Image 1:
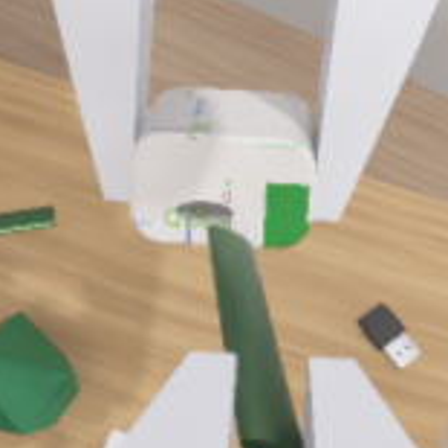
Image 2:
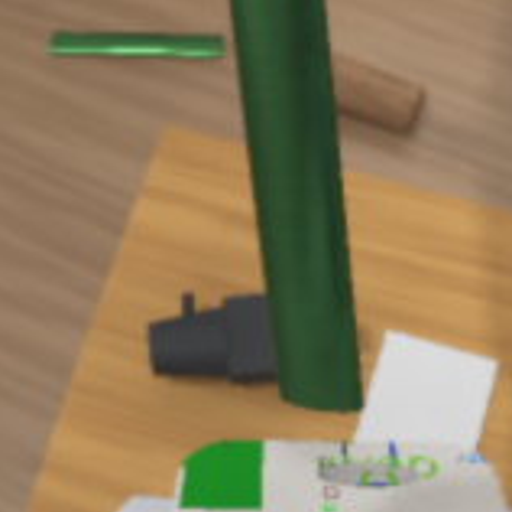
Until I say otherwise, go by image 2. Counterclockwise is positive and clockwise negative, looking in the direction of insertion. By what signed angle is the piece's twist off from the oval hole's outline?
-27°
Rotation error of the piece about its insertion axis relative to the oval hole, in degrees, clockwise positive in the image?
+27
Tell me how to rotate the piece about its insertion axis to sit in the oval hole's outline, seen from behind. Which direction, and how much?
Counterclockwise, 27 degrees
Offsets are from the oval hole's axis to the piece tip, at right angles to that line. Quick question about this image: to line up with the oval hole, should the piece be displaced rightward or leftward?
It should be displaced rightward.
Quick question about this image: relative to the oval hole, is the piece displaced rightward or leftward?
It's displaced leftward.
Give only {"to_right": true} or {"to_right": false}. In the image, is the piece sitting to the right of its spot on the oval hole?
{"to_right": false}
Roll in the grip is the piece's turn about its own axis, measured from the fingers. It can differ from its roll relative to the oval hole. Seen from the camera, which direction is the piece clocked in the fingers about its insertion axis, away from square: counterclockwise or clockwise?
clockwise
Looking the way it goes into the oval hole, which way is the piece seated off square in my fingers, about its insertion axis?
Clockwise
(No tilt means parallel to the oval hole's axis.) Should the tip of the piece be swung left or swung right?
It should be swung left.
